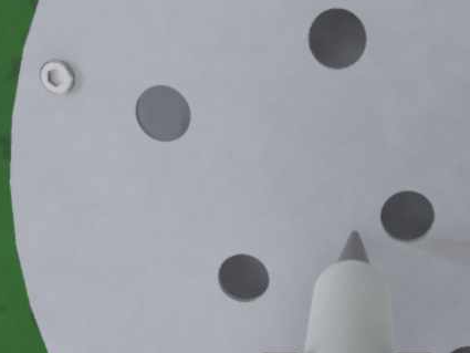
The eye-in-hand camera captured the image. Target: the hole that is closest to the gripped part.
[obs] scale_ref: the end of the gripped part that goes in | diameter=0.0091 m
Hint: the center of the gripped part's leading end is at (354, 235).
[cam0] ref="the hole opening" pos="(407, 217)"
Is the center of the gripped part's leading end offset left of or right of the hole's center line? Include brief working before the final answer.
Leading end at (354, 235), hole at (407, 217)
Gap along the axis ≈ 6.5 mm
Pushed straight in, it lands at (356, 225)
Its miss has a component of 50.6 px left
Scale that way ≈ 4.91 px/mm
Offset = 50.6 / 4.91 = 10.3 mm
=> Left

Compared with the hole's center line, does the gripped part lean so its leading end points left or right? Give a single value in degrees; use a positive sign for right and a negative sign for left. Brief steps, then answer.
Leading end at (354, 235)
30 mm back along its center line: (352, 293)
If it were straight, that would be at (346, 292)
The difference has a component of 6.1 px right
At about 6.07 px/mm, that's 6.1 / 6.07 = 1.0 mm
Its rear end leans asin(1.0 / 30) = 2° that way, so its leading end points left
=> -2

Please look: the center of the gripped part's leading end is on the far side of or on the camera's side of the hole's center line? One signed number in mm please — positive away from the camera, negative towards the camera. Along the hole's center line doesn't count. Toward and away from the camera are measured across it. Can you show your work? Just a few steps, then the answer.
Leading end at (354, 235), hole at (407, 217)
Gap along the axis ≈ 6.5 mm
Pushed straight in, it lands at (356, 225)
Its miss has a component of 11.0 px away from the camera
Scale that way ≈ 4.72 px/mm
Offset = 11.0 / 4.72 = 2.3 mm
=> 2.3

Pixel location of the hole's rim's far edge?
(405, 242)

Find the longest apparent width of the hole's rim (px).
54 px

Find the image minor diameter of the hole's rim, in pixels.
52 px

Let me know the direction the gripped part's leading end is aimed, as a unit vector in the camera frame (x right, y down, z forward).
[0.02, -0.41, 0.91]

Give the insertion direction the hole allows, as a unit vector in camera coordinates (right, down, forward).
[0.06, -0.41, 0.91]

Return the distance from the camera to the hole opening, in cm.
17.1 cm

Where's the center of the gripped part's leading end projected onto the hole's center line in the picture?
(407, 226)
